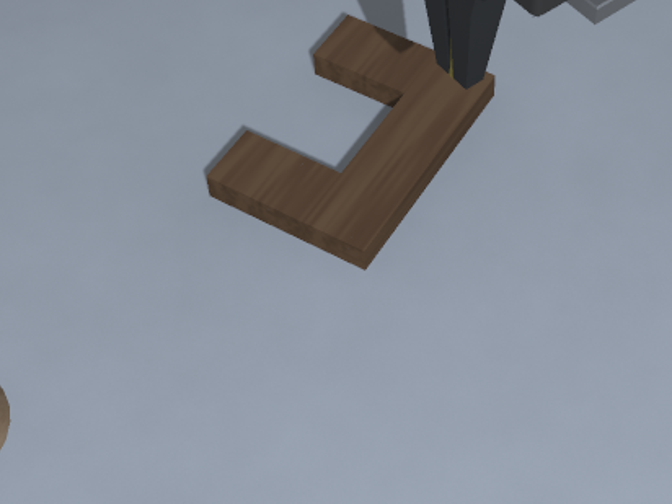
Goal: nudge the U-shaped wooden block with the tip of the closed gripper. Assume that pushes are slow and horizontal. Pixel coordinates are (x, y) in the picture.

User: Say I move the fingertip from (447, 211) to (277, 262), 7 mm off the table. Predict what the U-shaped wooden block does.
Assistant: It slides, and turns clockwise by about 20° (seen from above).
